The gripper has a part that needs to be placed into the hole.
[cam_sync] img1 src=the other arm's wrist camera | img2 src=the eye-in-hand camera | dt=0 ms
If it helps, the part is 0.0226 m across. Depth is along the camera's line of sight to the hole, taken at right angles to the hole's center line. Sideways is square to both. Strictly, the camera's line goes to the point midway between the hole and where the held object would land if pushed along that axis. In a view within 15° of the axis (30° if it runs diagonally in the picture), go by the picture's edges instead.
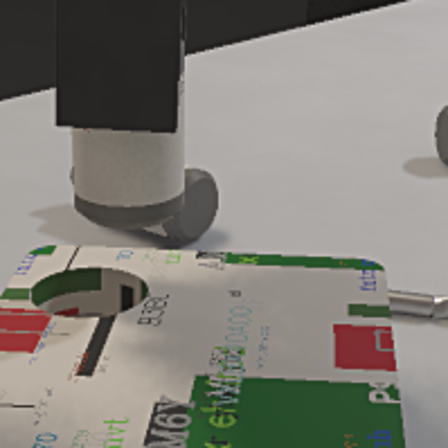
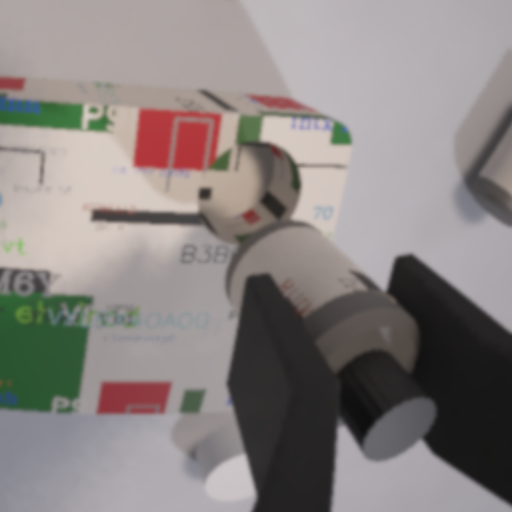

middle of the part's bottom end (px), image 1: (129, 212)
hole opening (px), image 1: (89, 291)
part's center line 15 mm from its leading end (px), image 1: (128, 143)
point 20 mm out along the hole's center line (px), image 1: (86, 203)
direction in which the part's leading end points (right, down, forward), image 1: [-0.02, 0.94, 0.34]
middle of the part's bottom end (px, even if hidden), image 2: (275, 267)
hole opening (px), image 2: (251, 194)
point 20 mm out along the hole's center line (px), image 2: (285, 230)
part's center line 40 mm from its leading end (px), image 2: (369, 389)
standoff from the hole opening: 0.0183 m
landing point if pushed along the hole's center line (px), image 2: (246, 231)
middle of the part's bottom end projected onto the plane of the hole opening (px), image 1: (131, 292)

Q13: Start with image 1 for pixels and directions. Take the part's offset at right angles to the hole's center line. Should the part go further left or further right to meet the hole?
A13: left

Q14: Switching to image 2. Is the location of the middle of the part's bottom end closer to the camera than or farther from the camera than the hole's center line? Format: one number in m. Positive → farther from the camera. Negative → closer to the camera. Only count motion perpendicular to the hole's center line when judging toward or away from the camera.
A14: 0.0065
